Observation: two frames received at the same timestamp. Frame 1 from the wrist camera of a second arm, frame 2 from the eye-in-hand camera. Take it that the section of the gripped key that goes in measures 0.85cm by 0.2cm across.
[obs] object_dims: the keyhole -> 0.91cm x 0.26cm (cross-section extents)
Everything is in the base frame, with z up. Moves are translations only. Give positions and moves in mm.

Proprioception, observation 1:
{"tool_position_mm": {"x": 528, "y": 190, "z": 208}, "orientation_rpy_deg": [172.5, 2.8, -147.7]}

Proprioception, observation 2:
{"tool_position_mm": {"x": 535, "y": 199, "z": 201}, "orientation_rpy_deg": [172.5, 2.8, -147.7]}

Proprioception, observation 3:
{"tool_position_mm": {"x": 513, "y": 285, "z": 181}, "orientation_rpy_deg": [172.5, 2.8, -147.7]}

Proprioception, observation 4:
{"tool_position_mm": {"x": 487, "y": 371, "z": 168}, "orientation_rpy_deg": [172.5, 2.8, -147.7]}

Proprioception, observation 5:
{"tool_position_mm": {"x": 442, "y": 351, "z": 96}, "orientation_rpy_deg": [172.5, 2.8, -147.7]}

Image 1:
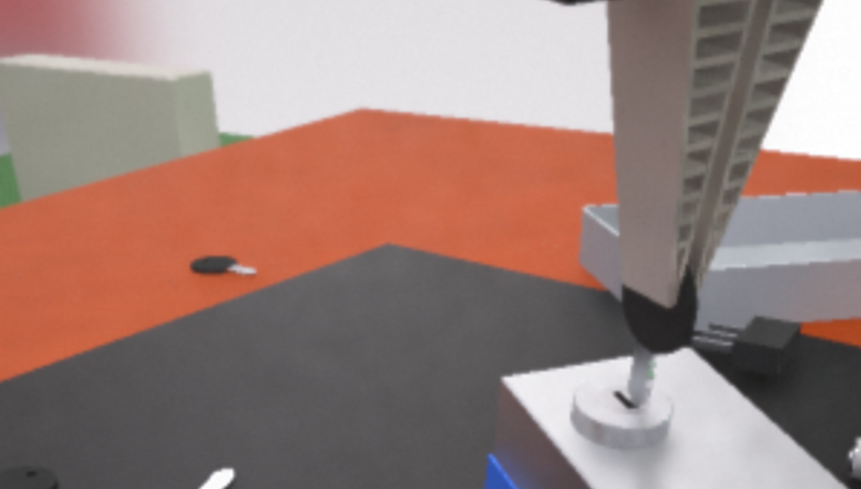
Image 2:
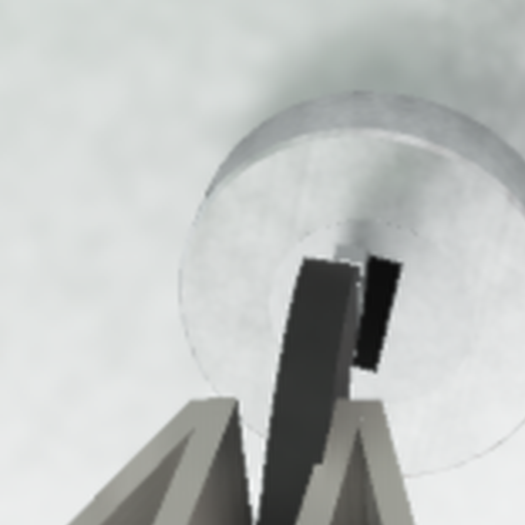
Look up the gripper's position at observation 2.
{"x": 535, "y": 199, "z": 201}
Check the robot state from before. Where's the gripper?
{"x": 442, "y": 351, "z": 96}
